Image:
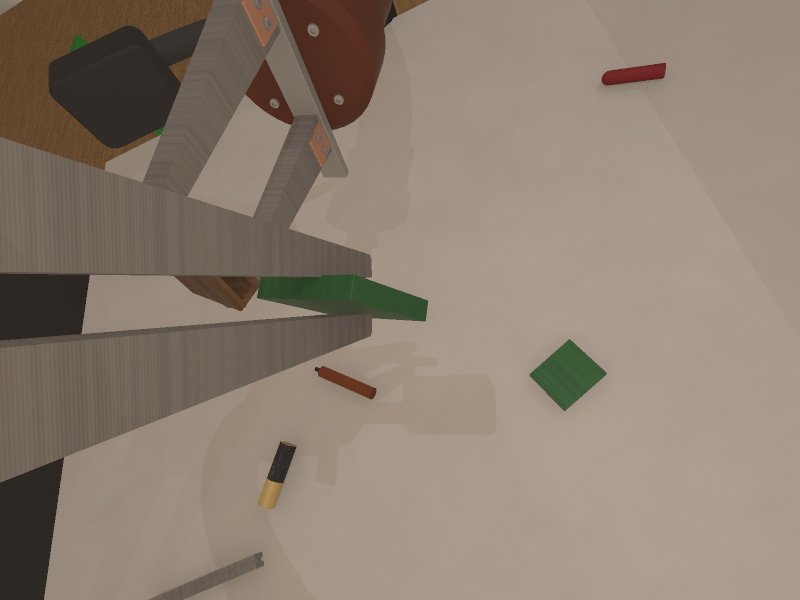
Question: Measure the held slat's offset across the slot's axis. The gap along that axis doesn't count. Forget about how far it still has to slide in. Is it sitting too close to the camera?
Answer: No
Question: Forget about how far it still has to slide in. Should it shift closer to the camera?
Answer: Yes
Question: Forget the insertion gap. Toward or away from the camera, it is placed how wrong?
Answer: Too far away from the camera
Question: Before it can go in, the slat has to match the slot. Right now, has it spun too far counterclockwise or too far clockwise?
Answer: counterclockwise
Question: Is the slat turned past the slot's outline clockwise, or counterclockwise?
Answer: counterclockwise
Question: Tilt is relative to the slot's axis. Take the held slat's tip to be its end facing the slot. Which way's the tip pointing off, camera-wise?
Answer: Away from the camera.
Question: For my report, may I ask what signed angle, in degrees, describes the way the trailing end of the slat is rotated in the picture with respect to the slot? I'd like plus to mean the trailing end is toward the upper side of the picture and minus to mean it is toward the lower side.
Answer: +11°
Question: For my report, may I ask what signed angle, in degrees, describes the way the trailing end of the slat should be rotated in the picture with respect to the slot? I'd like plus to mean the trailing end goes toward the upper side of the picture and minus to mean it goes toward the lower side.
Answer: -11°
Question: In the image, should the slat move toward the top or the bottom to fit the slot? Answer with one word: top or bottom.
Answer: top
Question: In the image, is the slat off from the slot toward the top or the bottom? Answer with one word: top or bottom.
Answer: bottom
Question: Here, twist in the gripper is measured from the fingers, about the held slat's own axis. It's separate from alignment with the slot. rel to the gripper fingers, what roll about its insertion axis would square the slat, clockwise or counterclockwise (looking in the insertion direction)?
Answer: counterclockwise
